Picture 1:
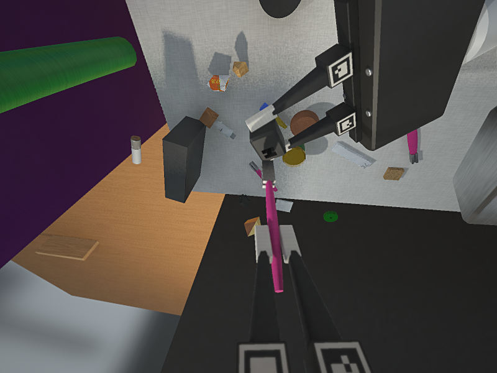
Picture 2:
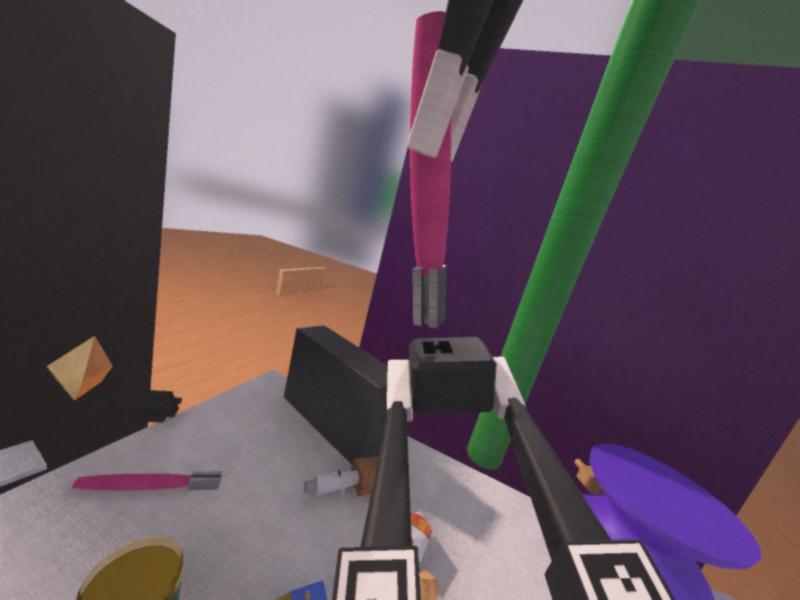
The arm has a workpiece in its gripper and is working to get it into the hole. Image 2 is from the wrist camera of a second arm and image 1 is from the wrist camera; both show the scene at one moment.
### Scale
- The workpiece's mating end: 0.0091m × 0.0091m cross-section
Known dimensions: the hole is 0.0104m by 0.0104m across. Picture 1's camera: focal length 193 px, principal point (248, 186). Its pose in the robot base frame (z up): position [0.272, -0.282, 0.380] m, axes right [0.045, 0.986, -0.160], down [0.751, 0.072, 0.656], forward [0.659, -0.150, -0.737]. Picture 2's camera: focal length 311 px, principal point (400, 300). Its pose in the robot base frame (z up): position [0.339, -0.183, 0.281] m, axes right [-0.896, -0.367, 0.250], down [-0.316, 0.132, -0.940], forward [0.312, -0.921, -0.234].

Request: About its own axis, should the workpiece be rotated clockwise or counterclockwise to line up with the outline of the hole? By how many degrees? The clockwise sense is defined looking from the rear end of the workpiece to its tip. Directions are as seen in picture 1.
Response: 27° counterclockwise

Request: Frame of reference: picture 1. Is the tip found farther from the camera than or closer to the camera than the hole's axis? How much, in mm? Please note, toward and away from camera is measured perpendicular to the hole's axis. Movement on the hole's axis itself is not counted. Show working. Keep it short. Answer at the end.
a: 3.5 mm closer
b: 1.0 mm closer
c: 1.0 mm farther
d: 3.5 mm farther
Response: Picture 1: tip at (266, 163), hole at (269, 152)
Picture 2: tip at (429, 322), hole at (437, 347)
Let g be the gap along the axis, d the offset away from picture 1's camera, and s the offset to the right in picture 1
s ≈ -2.9 mm
In picture 1 it looks 8.4 mm out along the axis: 0.71 g + 0.71 d + 0.01 s = 8.4
In picture 2 it looks -2.9 mm across the axis (right is positive): -0.98 d - 0.18 s = -2.9
Solving: g = 8.4 mm, d = 3.5 mm
Answer: d

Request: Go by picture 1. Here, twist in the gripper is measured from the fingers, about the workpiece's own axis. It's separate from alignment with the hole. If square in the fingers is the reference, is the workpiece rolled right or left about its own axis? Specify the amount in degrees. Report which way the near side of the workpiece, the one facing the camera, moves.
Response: 0°
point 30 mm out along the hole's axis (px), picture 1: (272, 182)
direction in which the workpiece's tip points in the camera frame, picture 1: [-0.02, -0.81, 0.58]
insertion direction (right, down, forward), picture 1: [-0.02, -0.81, 0.58]
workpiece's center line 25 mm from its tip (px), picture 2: (429, 255)
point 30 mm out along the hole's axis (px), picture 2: (438, 266)
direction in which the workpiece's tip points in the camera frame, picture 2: [0.03, 0.95, 0.30]
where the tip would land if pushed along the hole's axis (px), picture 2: (429, 342)
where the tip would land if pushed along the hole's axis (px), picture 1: (266, 156)

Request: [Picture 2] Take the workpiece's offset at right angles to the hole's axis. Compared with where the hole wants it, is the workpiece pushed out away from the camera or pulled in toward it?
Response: Pushed out
